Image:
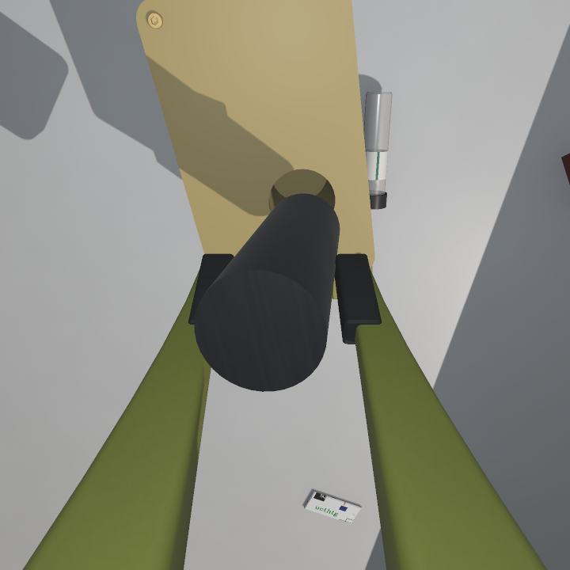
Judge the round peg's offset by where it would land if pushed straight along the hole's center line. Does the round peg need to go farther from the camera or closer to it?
Closer to the camera, by 2.6 mm.

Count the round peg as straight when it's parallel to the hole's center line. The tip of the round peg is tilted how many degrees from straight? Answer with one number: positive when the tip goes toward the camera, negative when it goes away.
-10°

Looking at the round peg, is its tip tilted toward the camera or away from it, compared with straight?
away

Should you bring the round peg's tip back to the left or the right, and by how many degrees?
The left, 7°
